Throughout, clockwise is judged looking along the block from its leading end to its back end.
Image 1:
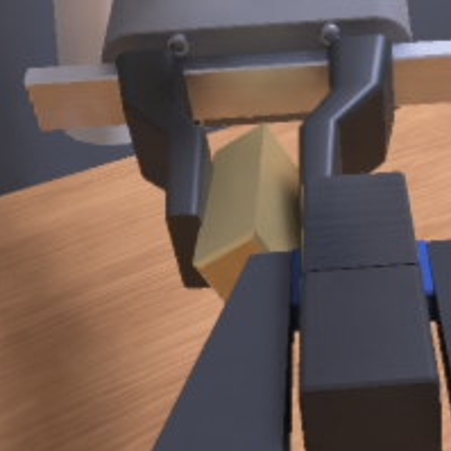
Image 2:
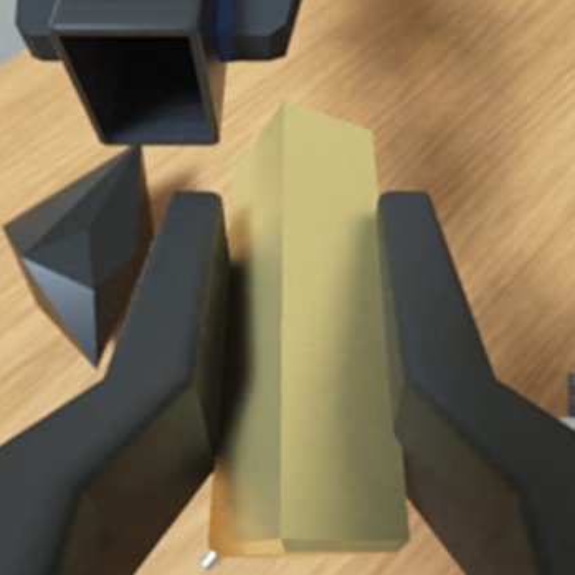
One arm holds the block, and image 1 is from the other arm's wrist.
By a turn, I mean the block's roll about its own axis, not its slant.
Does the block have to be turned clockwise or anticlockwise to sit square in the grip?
clockwise

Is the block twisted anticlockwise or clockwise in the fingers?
anticlockwise
